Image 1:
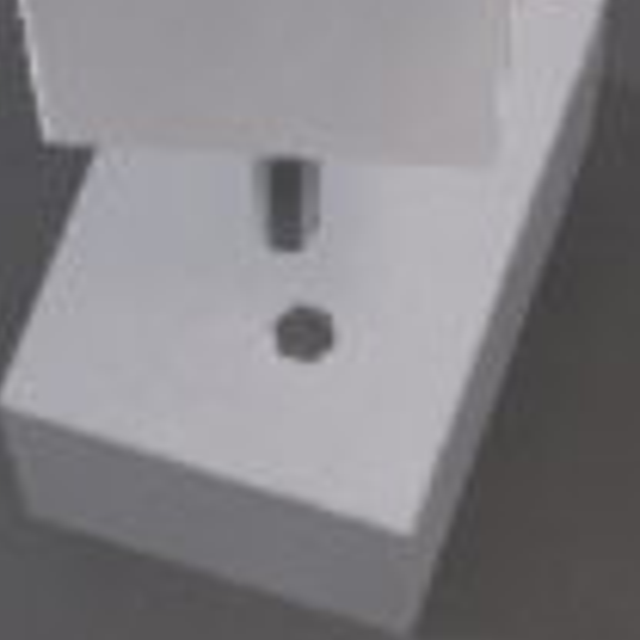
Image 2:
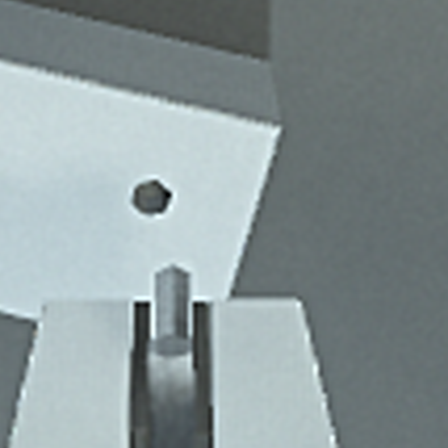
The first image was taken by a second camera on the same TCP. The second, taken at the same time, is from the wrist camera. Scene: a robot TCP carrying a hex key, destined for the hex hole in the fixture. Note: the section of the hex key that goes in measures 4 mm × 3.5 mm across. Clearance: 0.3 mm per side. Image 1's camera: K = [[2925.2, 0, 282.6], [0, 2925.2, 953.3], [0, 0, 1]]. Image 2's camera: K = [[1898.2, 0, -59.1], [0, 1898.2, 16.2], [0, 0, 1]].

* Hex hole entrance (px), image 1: x=304, y=333
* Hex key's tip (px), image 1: x=286, y=227
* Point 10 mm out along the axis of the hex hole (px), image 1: x=301, y=265
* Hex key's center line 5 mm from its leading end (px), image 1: x=286, y=186
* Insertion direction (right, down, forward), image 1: [0.03, 0.24, 0.97]
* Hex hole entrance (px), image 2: x=151, y=197
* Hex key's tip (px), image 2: x=173, y=281
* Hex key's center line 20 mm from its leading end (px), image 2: x=173, y=377
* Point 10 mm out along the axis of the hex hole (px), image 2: x=152, y=237
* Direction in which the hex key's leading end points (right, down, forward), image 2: [0.11, -0.31, 0.95]
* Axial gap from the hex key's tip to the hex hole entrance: 18.8 mm
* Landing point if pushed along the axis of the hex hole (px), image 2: x=169, y=202
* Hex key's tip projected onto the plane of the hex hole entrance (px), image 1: x=294, y=359

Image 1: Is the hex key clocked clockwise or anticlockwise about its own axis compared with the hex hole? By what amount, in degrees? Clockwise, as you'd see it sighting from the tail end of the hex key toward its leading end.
Anticlockwise, 15°

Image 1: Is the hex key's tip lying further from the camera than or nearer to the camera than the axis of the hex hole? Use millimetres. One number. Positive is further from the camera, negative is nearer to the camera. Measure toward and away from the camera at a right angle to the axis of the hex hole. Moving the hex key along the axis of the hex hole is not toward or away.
-1.9

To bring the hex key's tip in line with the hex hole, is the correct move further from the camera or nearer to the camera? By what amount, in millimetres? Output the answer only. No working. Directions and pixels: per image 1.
Further, 1.9 mm

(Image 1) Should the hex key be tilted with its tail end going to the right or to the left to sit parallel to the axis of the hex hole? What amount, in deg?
Left, 2°

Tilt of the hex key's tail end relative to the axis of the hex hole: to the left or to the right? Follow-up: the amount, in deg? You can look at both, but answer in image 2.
Left, 1°

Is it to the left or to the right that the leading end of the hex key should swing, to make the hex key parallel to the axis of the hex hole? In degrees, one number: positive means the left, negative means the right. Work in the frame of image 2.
1
